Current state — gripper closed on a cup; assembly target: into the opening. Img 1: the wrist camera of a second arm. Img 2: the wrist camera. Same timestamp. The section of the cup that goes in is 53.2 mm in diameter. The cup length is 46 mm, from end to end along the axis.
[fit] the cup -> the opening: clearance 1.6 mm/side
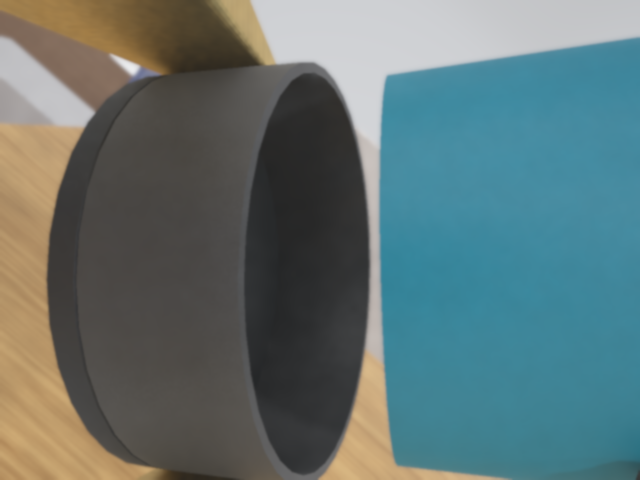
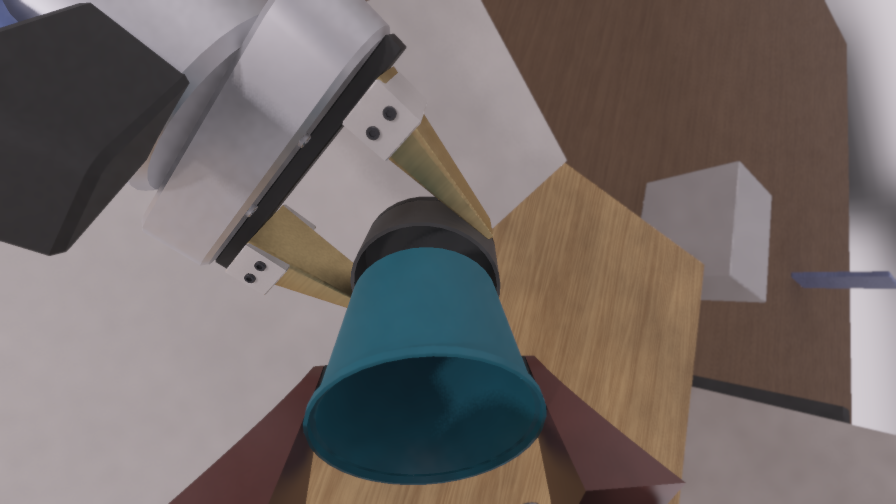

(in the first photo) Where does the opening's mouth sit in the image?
x=325, y=270
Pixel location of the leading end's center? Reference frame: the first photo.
x=396, y=267
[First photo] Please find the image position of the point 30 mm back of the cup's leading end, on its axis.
x=622, y=262
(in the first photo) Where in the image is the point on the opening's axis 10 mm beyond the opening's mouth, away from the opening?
x=392, y=271
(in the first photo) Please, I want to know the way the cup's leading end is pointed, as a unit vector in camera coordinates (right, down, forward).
[-0.98, 0.03, 0.18]
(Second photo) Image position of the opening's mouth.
x=425, y=288
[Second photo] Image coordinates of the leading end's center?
x=425, y=306
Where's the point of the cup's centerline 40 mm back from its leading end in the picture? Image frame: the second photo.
x=427, y=408
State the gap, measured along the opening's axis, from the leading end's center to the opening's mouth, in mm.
10.4 mm
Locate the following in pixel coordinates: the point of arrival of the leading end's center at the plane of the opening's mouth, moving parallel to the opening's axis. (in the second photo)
x=427, y=288
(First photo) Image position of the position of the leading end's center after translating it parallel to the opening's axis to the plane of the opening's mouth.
x=326, y=266
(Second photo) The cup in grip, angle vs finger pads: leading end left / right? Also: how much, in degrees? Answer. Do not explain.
0°
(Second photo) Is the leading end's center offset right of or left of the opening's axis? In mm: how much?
Right, 0.9 mm
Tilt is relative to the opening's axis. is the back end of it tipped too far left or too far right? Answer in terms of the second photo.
right
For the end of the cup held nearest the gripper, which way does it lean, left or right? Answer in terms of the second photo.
right
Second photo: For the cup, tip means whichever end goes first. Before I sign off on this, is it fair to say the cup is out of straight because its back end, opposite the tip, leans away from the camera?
Yes
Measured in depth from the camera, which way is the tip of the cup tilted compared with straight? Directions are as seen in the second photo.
Toward the camera
